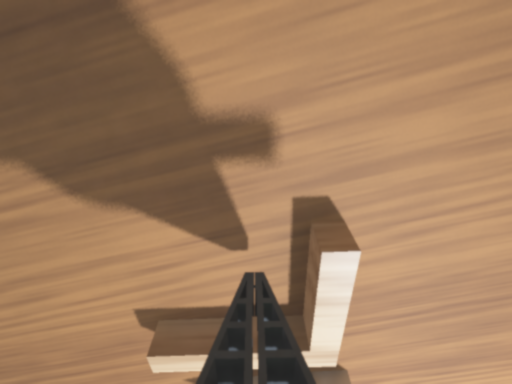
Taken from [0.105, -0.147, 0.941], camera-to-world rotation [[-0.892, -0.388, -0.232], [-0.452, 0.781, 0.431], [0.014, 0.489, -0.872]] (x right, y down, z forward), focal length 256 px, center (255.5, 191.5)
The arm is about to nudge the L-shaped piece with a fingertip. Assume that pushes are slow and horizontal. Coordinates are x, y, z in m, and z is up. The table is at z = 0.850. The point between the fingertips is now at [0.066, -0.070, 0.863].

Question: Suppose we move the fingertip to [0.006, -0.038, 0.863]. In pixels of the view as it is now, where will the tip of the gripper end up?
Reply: [327, 351]

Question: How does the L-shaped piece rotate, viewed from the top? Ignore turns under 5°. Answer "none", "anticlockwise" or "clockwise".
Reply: clockwise

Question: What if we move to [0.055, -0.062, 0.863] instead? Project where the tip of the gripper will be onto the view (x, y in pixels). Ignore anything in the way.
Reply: [266, 298]
